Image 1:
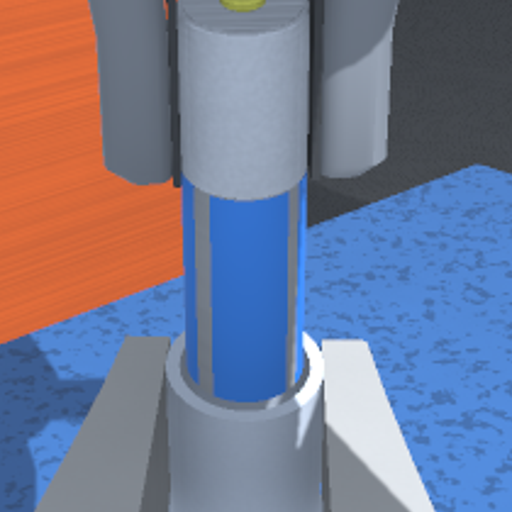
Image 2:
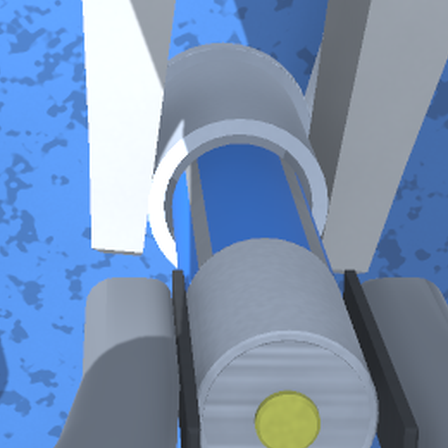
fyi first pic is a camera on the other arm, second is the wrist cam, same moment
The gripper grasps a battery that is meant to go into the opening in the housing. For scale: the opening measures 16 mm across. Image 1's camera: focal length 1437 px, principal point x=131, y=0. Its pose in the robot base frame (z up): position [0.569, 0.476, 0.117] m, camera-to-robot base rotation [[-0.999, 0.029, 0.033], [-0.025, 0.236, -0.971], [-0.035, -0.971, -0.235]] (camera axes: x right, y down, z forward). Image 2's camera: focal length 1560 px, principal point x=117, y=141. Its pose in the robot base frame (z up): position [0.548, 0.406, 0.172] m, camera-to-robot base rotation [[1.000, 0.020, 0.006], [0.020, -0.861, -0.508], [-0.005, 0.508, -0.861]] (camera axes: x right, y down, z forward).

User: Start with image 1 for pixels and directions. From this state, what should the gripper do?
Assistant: It's lined up and straight, so slide it straight in.
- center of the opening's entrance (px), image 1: x=244, y=364
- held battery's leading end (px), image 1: x=244, y=363
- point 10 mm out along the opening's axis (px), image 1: x=244, y=300
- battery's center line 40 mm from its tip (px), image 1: x=243, y=83
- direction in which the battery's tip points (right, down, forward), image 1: [0.04, 0.89, 0.46]
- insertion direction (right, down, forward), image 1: [0.04, 0.89, 0.46]
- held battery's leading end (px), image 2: x=238, y=206
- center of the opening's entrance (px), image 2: x=238, y=205
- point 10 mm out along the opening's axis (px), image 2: x=245, y=237
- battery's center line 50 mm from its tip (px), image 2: x=286, y=418
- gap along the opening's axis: 0 mm
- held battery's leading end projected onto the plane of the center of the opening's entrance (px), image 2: x=238, y=205
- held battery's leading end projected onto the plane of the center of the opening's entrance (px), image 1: x=244, y=364
